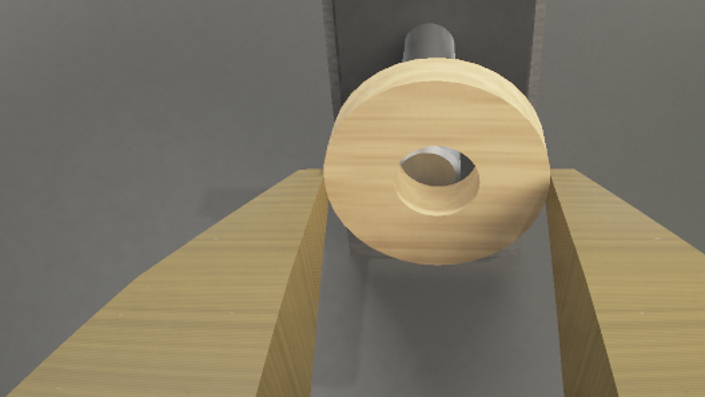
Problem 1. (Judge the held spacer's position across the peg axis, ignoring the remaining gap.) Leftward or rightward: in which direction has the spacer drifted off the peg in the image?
Rightward
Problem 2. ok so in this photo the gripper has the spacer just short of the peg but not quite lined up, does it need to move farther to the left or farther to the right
farther to the left
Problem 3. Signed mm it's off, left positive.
-1.8 mm
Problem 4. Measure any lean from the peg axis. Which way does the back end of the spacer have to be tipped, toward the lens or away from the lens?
Away from the lens
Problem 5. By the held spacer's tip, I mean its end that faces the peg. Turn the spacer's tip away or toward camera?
toward
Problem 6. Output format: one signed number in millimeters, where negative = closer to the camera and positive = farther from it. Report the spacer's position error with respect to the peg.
-10.3
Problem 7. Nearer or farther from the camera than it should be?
nearer
